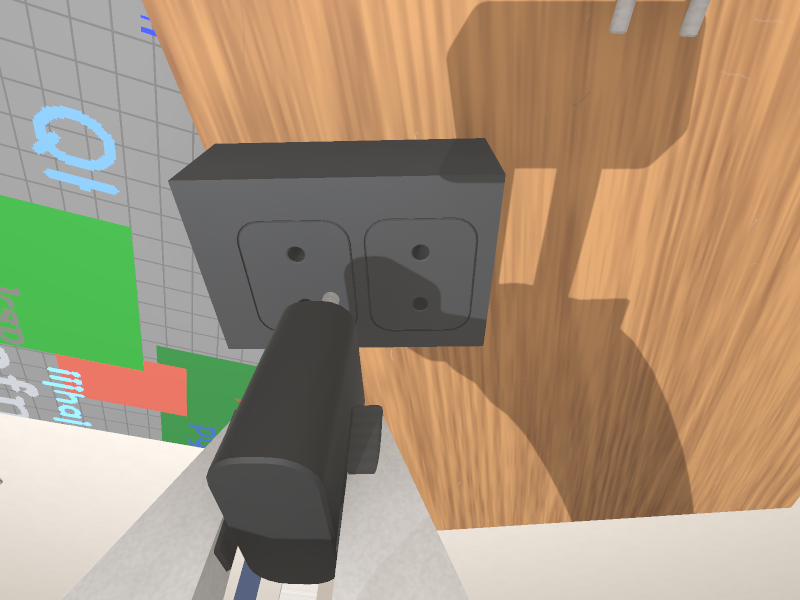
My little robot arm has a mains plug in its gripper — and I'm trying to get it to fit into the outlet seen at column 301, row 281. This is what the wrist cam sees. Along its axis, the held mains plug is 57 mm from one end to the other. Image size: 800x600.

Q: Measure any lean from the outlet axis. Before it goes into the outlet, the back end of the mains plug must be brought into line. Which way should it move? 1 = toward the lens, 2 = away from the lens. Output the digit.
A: 2
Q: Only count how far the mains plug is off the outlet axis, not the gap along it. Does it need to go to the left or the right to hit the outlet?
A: left
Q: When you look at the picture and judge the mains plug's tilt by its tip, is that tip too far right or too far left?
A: The tip is too far right.
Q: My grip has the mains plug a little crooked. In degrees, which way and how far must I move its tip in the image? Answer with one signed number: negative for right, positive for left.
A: 2°
